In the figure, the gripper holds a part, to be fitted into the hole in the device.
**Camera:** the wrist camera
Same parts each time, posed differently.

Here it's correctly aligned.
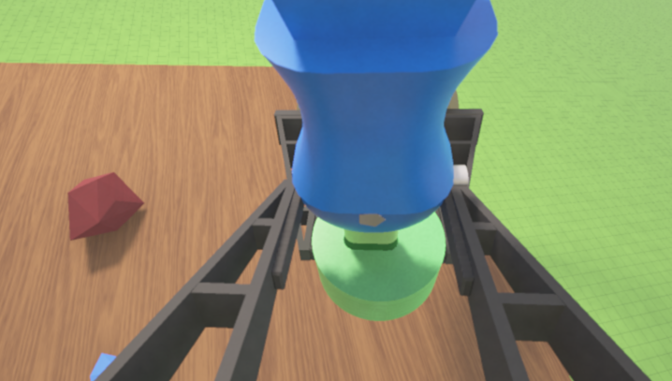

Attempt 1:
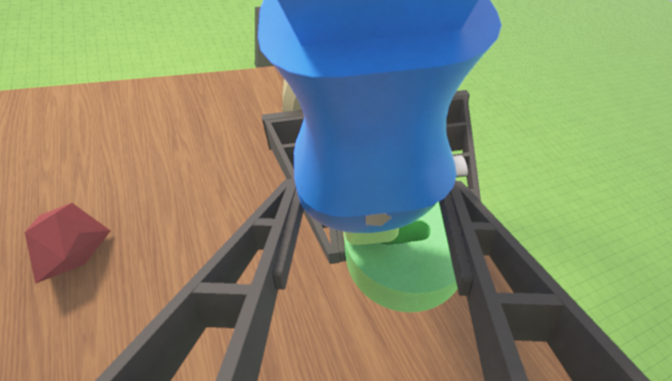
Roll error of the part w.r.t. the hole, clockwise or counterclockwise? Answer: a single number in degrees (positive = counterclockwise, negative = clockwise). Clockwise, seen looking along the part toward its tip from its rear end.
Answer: -2.1

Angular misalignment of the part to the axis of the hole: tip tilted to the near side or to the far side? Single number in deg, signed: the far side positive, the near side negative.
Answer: -1.1

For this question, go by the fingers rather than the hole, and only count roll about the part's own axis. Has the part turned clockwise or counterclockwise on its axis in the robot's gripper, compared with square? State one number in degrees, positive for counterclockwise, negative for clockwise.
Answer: 8.1
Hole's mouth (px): [403, 232]
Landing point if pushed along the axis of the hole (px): [371, 237]
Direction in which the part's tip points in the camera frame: [0.06, 0.59, 0.80]
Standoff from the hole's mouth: 2 mm

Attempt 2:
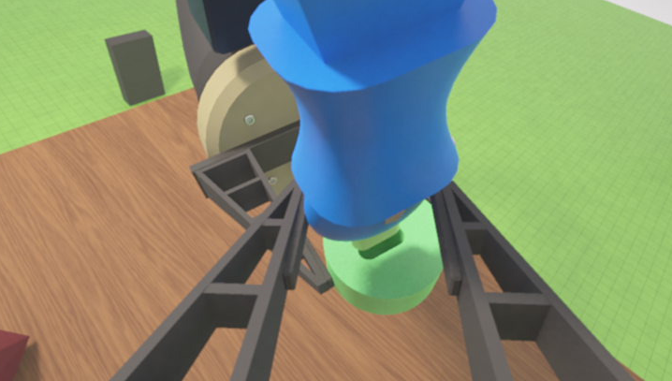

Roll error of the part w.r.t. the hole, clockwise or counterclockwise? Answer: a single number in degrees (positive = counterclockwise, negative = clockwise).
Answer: -0.4

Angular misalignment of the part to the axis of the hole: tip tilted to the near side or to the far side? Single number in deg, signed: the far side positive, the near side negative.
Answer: -1.8

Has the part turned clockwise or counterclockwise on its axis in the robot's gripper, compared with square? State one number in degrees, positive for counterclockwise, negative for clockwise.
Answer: 31.7
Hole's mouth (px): [381, 242]
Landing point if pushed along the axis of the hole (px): [374, 248]
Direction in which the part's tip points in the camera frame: [0.09, 0.58, 0.81]
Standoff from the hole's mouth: 10 mm
